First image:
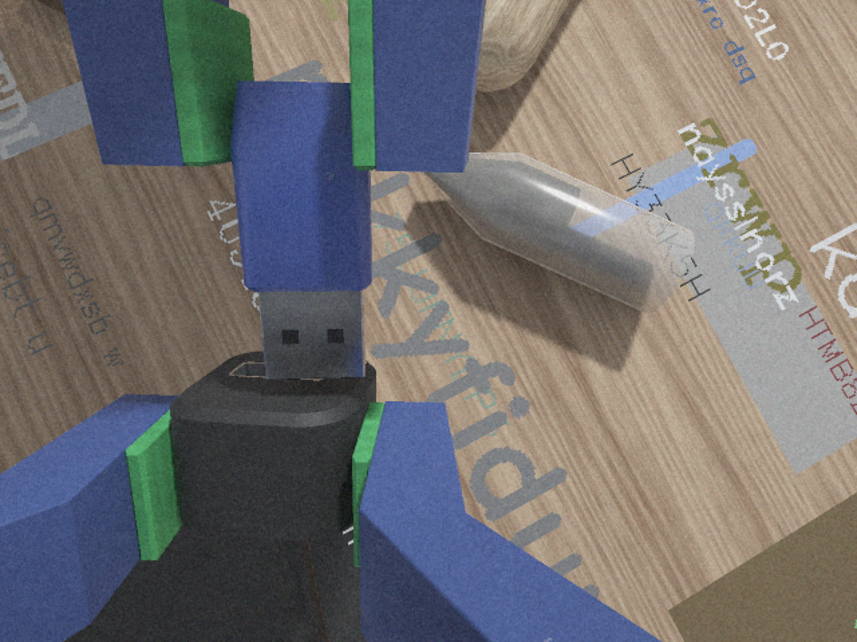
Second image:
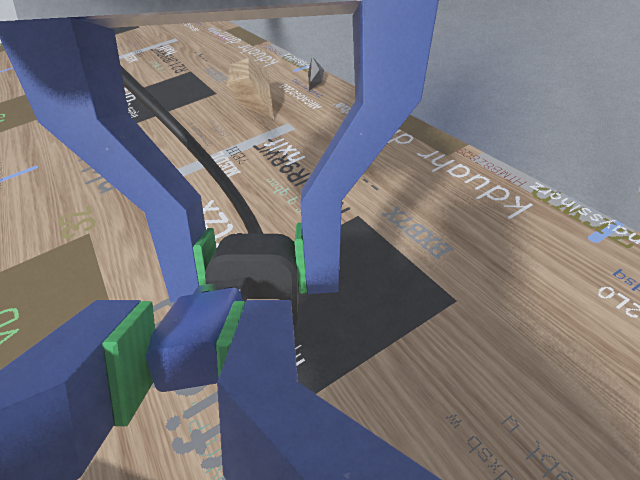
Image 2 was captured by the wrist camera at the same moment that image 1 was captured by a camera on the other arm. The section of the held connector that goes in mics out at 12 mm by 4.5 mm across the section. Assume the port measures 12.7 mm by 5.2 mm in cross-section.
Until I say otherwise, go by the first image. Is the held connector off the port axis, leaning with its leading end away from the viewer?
Yes
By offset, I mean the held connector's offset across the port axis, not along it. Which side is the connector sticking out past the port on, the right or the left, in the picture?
right
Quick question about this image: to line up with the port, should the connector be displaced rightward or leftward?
It should be displaced leftward.
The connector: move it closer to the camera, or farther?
Farther
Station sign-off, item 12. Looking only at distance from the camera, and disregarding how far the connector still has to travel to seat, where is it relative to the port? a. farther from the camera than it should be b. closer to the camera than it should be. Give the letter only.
b
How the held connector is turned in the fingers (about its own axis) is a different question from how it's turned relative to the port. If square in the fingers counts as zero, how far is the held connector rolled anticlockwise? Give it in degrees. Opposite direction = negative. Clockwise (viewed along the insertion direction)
10
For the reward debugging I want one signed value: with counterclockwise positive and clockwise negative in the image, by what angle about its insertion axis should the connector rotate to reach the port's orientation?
-10°
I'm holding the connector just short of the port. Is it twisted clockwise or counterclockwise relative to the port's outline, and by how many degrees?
Counterclockwise, 10 degrees.
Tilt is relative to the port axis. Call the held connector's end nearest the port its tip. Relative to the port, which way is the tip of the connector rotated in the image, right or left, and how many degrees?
Right, 2 degrees
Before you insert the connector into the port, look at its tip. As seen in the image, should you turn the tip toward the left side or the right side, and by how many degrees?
The left side, 2 degrees
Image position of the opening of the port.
[282, 371]
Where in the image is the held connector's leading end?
[317, 372]
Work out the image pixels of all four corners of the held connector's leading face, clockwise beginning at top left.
[272, 365], [366, 363], [365, 378], [265, 381]
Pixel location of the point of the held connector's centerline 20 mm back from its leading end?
[308, 212]
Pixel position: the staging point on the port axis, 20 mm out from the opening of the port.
[276, 227]
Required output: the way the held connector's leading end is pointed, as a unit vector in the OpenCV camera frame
[-0.01, 0.94, 0.33]
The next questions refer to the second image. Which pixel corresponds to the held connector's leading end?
[223, 289]
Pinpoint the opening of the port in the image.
[255, 309]
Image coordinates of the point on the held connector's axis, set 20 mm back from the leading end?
[204, 328]
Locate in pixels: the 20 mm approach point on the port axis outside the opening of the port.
[244, 357]
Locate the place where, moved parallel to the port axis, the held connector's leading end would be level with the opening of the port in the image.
[225, 284]
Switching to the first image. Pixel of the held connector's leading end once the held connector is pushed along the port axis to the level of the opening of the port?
[318, 392]
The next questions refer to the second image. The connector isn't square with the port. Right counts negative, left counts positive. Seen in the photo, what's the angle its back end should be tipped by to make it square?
-2°
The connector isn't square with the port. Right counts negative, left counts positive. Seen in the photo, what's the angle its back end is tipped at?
2°
